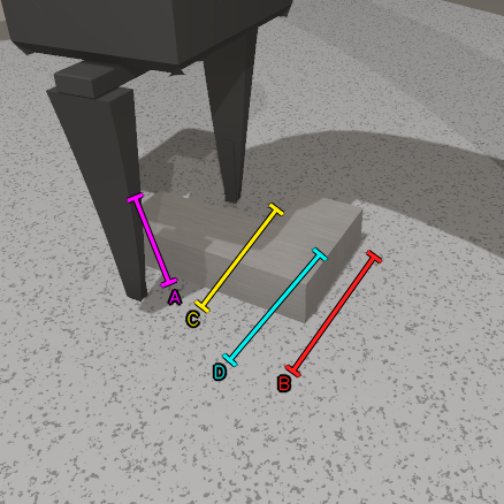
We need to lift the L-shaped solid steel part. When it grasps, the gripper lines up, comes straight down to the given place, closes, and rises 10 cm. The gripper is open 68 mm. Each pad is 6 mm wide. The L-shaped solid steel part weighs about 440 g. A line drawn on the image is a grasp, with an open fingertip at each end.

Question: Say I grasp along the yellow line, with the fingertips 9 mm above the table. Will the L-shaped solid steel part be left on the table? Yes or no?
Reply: No
